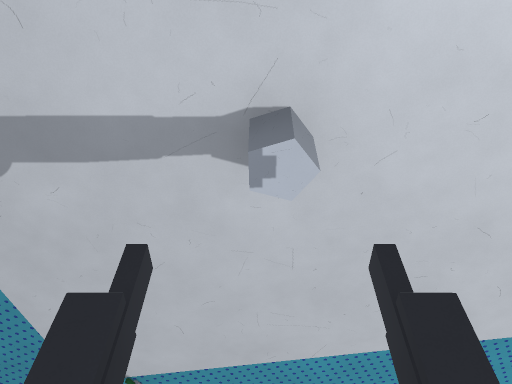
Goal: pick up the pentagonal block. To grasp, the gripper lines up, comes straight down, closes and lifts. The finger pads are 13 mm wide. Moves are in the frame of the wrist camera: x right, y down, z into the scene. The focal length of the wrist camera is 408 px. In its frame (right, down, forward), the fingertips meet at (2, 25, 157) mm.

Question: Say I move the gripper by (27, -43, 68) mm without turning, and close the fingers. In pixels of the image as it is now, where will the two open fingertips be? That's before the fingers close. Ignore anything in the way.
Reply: (230, 159) and (384, 159)

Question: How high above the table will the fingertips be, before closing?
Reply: 21 mm

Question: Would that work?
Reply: Yes.
